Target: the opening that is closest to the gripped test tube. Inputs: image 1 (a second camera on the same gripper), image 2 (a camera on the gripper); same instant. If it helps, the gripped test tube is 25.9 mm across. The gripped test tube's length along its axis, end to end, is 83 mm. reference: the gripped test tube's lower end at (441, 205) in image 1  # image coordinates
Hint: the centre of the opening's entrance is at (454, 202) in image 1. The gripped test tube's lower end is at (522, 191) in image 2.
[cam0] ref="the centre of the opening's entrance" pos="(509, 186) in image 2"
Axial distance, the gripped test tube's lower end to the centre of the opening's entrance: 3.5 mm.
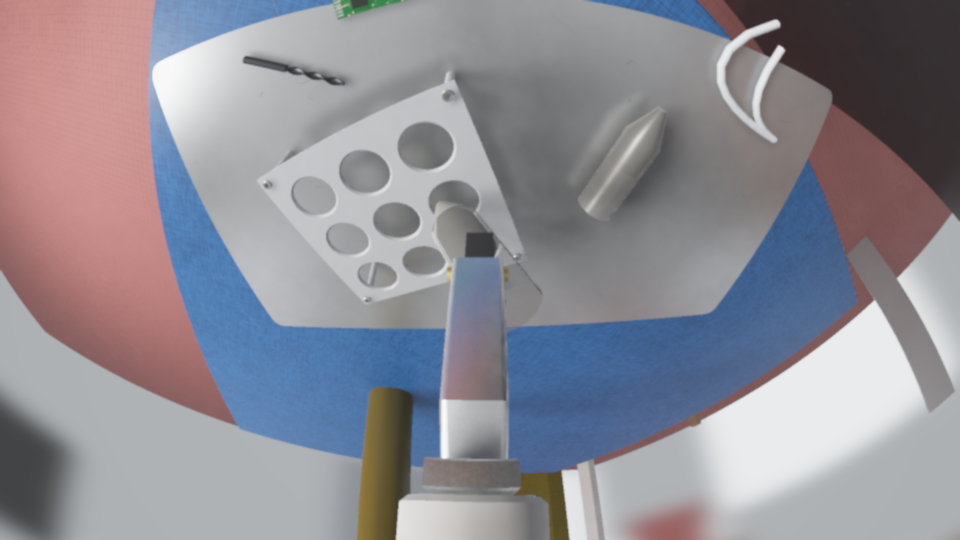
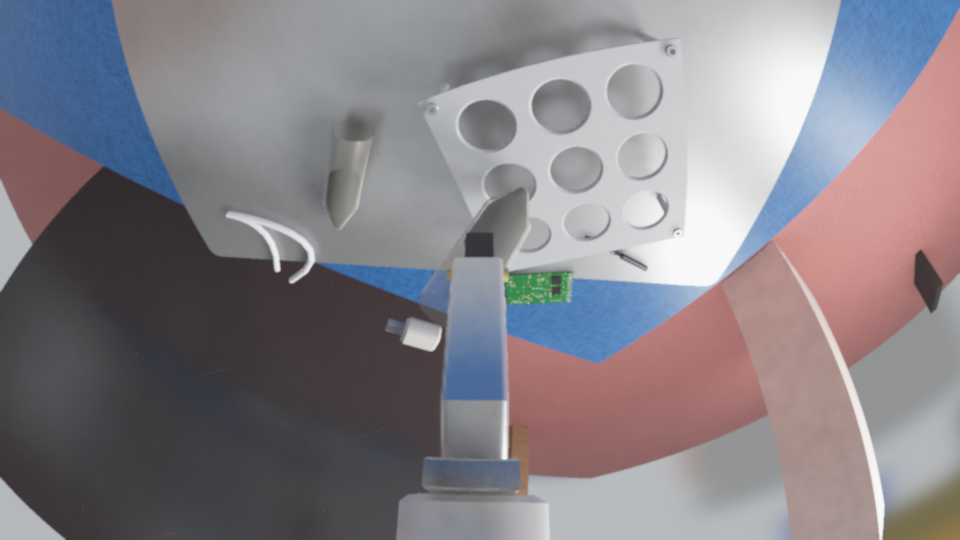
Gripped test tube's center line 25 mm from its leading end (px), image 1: (457, 229)
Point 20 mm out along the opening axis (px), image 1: (454, 224)
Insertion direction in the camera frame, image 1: [-0.04, -0.73, 0.68]
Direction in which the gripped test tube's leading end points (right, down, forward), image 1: [-0.41, -0.61, 0.68]
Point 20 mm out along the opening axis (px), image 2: (509, 208)
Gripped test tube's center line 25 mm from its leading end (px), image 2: (504, 220)
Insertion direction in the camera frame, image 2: [0.07, -0.73, 0.68]
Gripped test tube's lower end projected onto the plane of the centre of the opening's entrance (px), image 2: (522, 187)
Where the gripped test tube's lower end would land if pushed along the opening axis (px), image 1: (441, 202)
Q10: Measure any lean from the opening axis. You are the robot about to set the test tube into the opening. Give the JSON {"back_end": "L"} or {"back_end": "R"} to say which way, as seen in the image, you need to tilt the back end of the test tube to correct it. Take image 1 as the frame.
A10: {"back_end": "L"}
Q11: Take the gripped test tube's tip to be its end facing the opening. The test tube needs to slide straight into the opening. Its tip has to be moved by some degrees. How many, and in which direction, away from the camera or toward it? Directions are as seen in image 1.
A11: 7.4 degrees, toward the camera.
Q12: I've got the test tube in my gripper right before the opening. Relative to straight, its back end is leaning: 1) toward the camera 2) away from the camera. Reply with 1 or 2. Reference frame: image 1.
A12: 1
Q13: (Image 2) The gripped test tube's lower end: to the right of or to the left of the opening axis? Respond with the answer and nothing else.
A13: Right
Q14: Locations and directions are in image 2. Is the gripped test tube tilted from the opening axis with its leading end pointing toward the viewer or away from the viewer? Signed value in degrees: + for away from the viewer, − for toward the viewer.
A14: -3.1
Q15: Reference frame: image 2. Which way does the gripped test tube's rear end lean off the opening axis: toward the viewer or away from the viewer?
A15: Away
